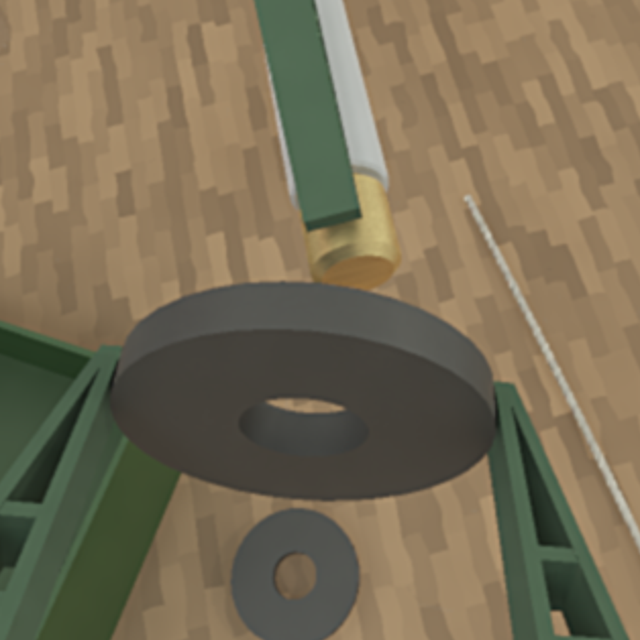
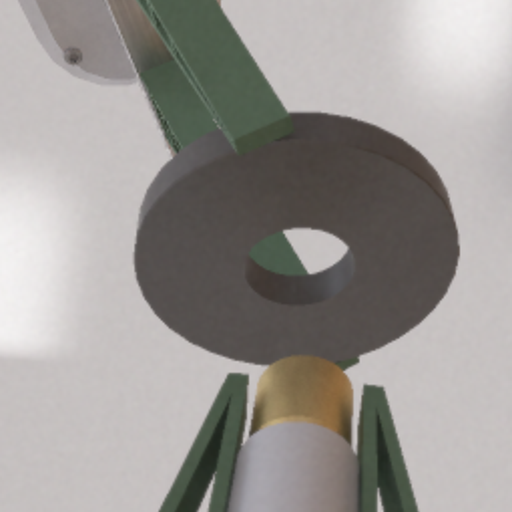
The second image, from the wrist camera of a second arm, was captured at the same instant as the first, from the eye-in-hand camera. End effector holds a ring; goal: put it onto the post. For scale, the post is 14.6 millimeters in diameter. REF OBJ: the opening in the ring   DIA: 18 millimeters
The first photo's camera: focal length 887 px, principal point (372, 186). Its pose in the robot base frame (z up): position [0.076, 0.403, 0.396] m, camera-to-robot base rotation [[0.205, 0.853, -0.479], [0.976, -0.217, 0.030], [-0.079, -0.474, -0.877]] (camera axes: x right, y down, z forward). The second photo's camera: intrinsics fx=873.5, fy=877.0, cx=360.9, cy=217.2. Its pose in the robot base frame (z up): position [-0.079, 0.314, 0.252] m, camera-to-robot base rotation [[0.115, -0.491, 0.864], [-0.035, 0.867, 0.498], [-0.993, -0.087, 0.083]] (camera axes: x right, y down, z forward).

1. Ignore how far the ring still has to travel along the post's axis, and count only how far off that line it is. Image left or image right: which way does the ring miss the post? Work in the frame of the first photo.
Image left
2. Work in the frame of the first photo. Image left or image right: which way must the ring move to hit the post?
Image right
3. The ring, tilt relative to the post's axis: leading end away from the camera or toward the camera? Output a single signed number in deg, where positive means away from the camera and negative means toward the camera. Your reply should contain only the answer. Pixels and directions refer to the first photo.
5.7
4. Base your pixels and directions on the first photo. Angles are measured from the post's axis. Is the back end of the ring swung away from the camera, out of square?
No
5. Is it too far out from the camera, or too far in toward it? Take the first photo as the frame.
Too far in toward the camera, 2 mm.
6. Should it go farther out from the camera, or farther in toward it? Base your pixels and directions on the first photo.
Farther out from the camera, 2 mm.
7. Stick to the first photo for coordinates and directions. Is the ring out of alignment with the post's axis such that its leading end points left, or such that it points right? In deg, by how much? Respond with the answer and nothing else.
Right, 13.6°
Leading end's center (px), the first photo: (308, 384)
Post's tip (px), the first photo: (358, 275)
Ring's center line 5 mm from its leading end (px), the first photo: (304, 416)
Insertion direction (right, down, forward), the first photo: [-0.20, -0.80, 0.57]
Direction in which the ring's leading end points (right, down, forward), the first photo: [0.05, -0.76, 0.65]
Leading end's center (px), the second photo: (299, 268)
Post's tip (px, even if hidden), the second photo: (305, 386)
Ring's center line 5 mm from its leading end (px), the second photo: (298, 246)
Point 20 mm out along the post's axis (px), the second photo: (313, 308)
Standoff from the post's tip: 17 mm
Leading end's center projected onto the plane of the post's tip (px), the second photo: (291, 331)
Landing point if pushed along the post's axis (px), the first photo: (291, 283)
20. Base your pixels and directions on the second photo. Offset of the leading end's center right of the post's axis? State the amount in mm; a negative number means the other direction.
-3
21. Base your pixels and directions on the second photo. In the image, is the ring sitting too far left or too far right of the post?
Left
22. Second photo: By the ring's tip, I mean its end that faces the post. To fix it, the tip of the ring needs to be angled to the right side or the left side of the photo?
It needs to be angled to the left side.
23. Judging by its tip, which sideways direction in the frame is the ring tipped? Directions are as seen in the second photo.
Right
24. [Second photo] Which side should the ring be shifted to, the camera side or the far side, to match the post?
The far side, 10 mm.
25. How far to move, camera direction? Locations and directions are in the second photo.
10 mm away from the camera.
